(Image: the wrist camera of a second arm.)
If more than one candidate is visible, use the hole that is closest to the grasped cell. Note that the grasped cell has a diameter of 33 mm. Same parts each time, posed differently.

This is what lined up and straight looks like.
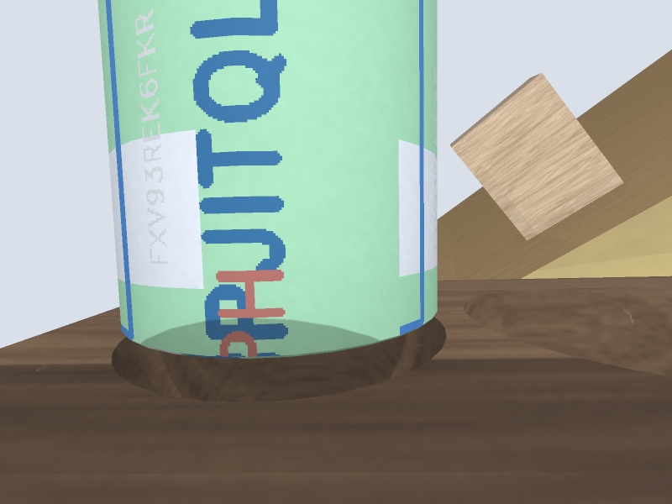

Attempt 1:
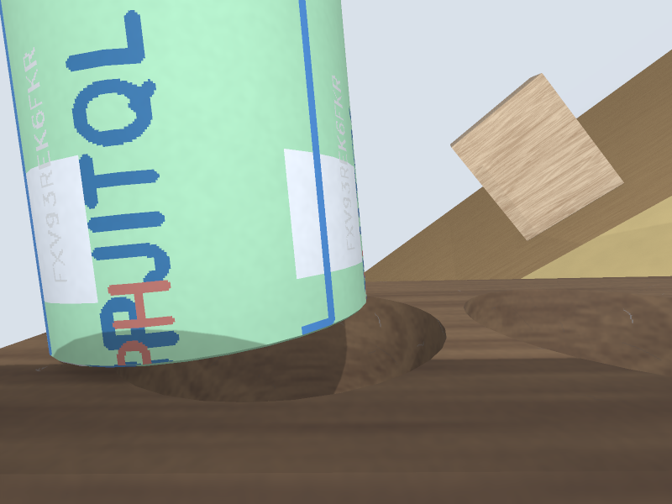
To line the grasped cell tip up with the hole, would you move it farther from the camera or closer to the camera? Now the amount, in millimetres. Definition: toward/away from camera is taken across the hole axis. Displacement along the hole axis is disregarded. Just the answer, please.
2.9 mm closer

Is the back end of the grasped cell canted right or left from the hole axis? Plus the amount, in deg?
3.6° left

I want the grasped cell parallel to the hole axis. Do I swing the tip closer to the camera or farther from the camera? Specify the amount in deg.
1.8° farther

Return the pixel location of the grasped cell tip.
(230, 311)

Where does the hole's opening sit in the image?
(290, 322)

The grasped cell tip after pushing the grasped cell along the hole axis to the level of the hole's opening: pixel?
(231, 321)

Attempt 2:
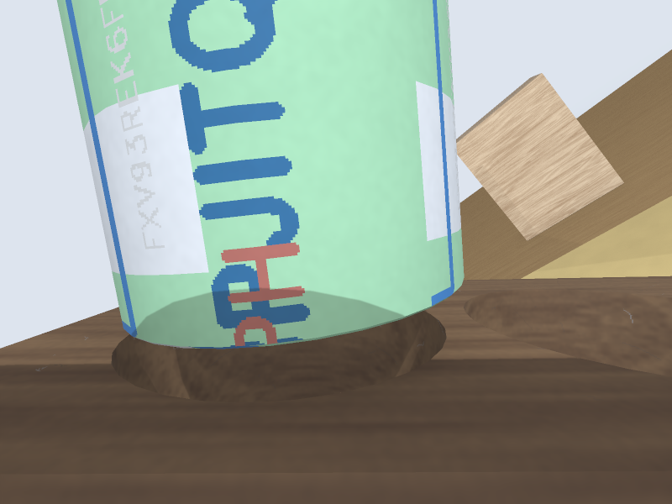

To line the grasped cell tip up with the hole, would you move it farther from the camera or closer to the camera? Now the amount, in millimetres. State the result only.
2.6 mm farther

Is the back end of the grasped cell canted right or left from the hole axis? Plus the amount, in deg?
5.3° left

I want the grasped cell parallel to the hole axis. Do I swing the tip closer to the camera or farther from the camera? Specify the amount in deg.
2.7° closer

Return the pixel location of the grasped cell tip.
(302, 284)

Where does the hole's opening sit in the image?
(290, 322)

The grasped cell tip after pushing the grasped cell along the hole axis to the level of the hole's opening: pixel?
(303, 328)

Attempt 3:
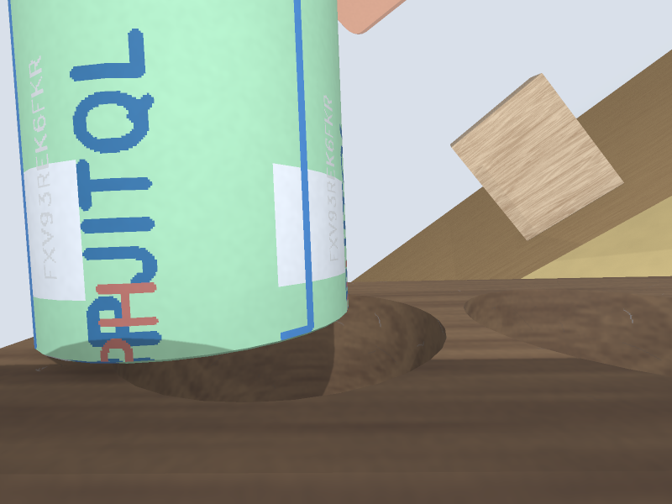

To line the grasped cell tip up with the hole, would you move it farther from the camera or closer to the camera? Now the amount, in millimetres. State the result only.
4.6 mm closer

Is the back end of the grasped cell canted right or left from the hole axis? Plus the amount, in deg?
0.4° left

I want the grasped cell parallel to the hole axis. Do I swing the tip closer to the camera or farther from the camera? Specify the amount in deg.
2.0° farther

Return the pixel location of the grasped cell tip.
(215, 314)

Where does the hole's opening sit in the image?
(290, 322)

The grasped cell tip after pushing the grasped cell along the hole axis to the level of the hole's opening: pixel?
(216, 319)

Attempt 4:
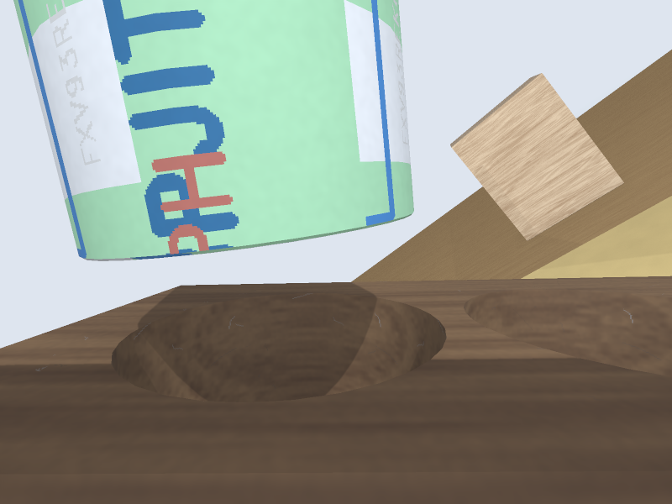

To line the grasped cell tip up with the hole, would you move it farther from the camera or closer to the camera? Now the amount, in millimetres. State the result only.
0.4 mm farther

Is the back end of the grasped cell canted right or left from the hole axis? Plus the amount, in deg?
6.3° left

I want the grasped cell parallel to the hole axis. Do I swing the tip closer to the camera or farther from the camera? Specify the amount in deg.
4.5° closer

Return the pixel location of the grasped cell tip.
(264, 230)

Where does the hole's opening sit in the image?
(290, 322)

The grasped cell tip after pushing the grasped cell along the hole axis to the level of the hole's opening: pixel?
(267, 325)

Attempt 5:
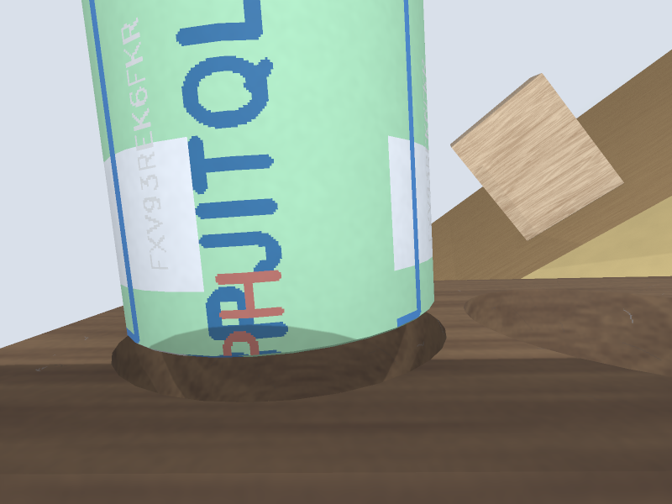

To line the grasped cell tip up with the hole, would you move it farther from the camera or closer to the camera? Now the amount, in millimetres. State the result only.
0.8 mm closer

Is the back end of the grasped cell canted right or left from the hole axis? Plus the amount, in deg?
2.8° left

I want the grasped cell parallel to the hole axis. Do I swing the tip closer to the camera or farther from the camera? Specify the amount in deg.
1.3° closer

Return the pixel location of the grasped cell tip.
(290, 300)

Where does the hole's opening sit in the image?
(290, 322)

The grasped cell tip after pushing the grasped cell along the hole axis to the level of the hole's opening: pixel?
(291, 321)

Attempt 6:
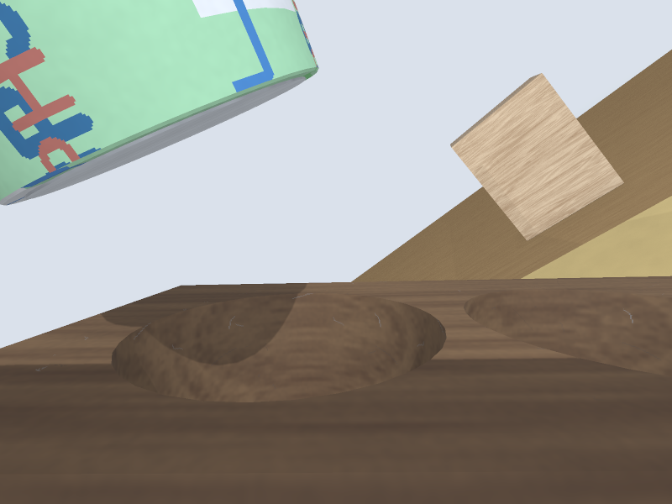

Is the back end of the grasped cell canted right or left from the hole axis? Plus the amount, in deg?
26.2° left

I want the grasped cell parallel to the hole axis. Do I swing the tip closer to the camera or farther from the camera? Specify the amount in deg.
16.1° closer

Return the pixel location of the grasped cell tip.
(181, 135)

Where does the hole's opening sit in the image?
(290, 322)

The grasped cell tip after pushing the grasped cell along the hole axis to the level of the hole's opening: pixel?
(192, 327)

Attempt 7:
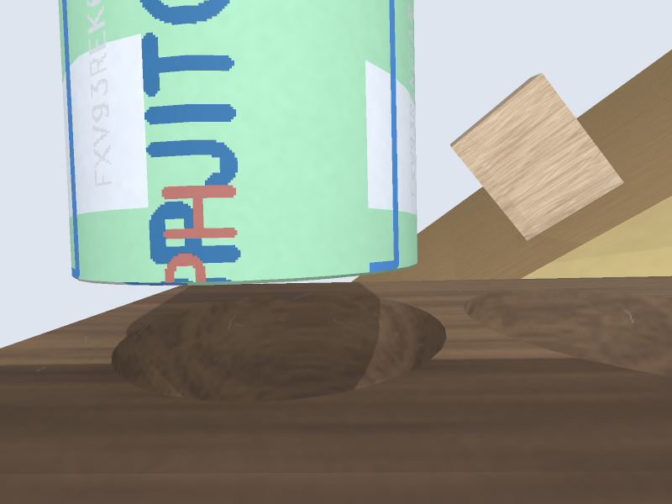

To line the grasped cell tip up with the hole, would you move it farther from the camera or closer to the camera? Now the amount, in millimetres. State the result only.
1.2 mm farther

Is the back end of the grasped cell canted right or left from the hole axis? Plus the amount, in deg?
0.4° right

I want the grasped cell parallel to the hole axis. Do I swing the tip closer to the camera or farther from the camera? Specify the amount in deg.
2.3° farther

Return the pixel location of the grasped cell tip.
(264, 267)

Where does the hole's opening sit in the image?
(290, 322)

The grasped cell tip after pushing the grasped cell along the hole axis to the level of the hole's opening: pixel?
(266, 327)
